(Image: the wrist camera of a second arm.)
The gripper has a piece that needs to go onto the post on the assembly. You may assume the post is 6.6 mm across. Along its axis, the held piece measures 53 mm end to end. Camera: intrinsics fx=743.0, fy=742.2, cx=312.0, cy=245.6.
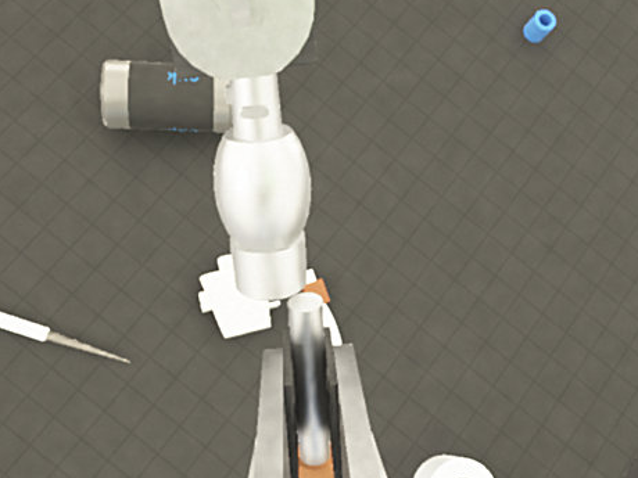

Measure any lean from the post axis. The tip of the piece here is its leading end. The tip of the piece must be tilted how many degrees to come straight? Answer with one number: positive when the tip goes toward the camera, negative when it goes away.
-2°
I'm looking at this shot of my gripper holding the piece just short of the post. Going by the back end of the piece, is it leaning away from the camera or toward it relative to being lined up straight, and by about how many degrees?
Away from the camera, 2°
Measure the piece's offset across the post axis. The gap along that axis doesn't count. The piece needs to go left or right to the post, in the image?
Right
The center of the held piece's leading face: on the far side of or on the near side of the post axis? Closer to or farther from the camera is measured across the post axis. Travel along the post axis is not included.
far side
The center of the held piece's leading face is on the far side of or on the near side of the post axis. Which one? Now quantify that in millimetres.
7 mm to the far side
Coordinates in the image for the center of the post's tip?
(305, 301)
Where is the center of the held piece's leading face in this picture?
(271, 282)
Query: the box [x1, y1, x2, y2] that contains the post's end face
[287, 292, 322, 311]
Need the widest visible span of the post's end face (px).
35
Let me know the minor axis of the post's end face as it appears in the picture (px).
19
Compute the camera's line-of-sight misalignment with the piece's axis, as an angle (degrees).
61
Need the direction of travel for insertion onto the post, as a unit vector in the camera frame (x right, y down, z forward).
[0.05, 0.88, 0.48]
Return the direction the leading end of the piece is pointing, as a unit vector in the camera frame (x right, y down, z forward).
[0.05, 0.89, 0.45]
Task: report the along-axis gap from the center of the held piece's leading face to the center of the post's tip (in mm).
1
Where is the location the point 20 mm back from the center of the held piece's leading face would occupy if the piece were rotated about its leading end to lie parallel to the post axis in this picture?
(263, 189)
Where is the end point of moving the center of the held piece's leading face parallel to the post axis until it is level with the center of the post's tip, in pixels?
(271, 285)
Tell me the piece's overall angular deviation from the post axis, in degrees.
2
